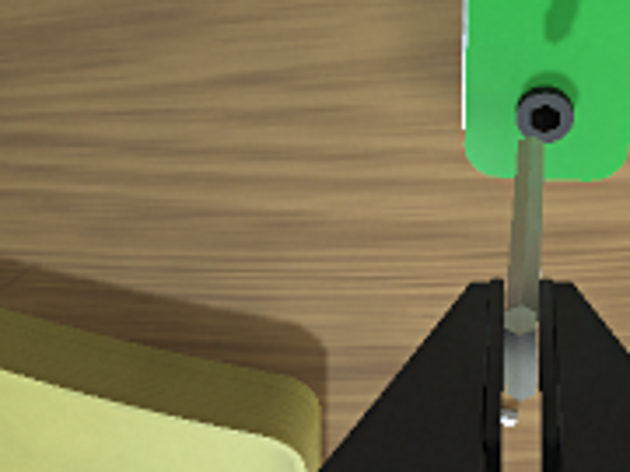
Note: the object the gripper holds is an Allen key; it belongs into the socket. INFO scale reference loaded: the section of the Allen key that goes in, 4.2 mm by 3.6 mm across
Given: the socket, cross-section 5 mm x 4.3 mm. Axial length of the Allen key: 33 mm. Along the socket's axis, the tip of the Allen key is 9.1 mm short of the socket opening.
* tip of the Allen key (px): [531, 146]
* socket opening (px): [544, 119]
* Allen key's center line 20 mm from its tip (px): [525, 254]
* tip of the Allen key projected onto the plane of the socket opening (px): [530, 113]
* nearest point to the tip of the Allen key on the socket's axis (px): [546, 152]
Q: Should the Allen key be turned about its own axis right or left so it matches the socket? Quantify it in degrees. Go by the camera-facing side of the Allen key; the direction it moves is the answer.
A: Can't tell exactly from this view: somewhere between 18° left and 16° right. I'd look again from closer, or from another side.
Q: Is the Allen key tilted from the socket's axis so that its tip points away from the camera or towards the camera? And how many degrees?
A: 8° towards
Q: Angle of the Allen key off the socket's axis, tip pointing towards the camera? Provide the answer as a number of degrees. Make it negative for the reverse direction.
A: 8
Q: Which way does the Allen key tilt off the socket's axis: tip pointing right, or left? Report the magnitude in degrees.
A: 3° right
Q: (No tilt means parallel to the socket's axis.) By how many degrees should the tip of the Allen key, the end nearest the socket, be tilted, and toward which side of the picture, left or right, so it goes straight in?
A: 3° to the left
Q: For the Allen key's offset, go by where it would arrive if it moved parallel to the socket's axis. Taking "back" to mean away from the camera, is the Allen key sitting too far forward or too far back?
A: too far forward
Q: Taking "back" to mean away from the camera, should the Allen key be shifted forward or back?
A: back
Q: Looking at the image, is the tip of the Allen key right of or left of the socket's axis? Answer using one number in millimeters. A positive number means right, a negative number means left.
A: -2.0
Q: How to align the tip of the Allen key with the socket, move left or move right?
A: right
